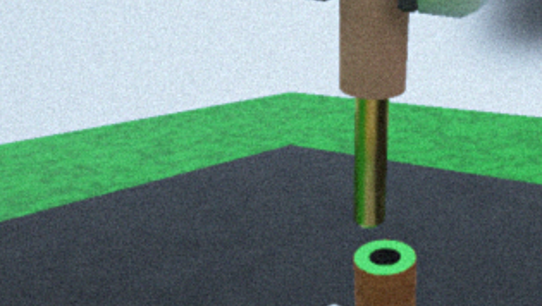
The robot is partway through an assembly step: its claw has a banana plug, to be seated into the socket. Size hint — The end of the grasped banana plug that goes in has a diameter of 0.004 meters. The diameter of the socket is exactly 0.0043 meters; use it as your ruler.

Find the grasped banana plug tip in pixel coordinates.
(369, 222)

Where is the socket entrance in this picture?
(385, 256)

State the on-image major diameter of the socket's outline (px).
33 px

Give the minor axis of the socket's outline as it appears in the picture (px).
18 px

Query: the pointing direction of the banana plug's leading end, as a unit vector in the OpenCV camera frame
[-0.05, 0.92, 0.39]

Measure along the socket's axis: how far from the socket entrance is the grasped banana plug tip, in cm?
0.63 cm

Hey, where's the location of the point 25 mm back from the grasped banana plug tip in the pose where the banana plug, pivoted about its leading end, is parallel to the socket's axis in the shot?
(364, 28)

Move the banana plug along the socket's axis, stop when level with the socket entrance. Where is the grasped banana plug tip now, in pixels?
(370, 264)

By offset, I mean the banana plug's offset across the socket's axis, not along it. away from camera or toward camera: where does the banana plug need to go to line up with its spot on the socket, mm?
away from camera, 1.7 mm

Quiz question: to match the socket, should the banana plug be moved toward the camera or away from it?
Away from it

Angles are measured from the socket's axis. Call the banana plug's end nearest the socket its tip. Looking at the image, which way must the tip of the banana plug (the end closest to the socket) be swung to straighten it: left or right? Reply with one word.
right

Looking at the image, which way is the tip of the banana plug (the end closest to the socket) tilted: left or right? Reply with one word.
left

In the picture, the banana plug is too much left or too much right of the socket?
Too much left

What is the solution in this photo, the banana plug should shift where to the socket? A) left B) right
B

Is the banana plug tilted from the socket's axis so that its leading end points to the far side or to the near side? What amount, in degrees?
0°
